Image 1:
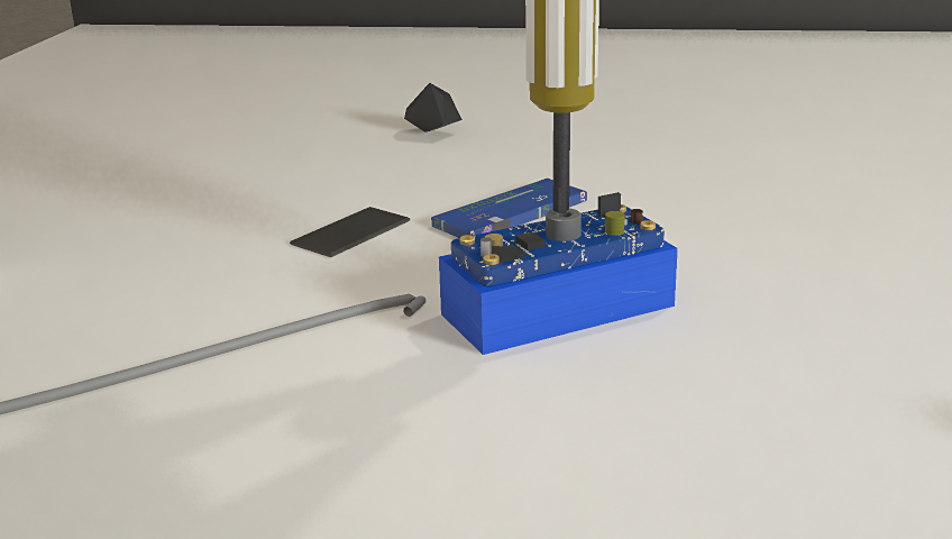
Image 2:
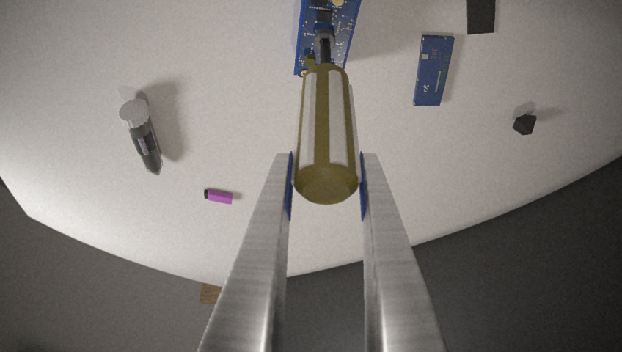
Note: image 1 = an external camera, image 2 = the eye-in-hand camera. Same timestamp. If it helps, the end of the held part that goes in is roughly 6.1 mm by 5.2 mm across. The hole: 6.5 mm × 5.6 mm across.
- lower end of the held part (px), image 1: [561, 210]
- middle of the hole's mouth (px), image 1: [563, 213]
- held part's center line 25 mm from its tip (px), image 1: [561, 145]
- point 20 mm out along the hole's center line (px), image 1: [563, 162]
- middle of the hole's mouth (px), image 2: [325, 42]
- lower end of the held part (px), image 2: [325, 42]
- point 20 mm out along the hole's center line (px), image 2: [325, 58]
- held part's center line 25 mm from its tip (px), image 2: [325, 63]
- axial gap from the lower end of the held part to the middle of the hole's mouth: 1.5 mm
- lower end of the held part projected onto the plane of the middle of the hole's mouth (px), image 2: [325, 40]
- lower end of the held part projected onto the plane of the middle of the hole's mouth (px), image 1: [561, 214]

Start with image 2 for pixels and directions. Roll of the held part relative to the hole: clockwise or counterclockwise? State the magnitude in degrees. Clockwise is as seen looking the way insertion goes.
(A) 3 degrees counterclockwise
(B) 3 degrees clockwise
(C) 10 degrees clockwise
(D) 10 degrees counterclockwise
D

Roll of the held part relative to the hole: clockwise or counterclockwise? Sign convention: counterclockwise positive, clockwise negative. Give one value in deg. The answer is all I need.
10

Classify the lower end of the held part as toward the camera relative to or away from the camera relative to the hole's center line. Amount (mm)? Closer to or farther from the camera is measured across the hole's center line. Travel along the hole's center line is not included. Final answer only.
1.0 mm toward

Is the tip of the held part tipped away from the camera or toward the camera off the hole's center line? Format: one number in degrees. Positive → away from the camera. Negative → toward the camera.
0

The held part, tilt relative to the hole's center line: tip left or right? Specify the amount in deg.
0 degrees
